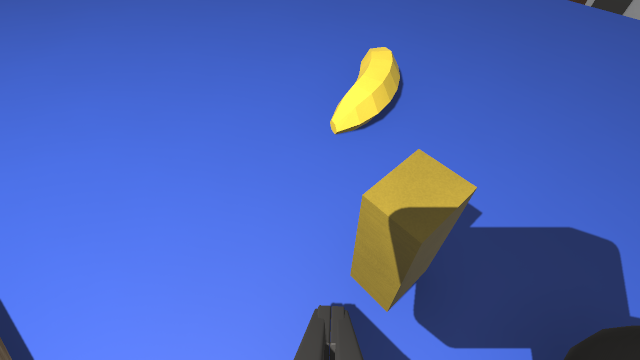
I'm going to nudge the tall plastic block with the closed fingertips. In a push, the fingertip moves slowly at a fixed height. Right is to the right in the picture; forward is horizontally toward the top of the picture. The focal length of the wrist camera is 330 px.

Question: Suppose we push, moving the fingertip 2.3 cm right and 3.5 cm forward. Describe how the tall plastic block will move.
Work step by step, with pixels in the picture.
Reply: The push goes from (330, 325) to (371, 257).
In the picture, it goes mostly up.
The center of mass is at (401, 240). Projected to the push's height, it's at (391, 265).
The push's line passes left of the center of mass.
Pushing up, left of the center of mass, turns it clockwise.
Answer: It slides, and turns clockwise by about 35° (seen from above).
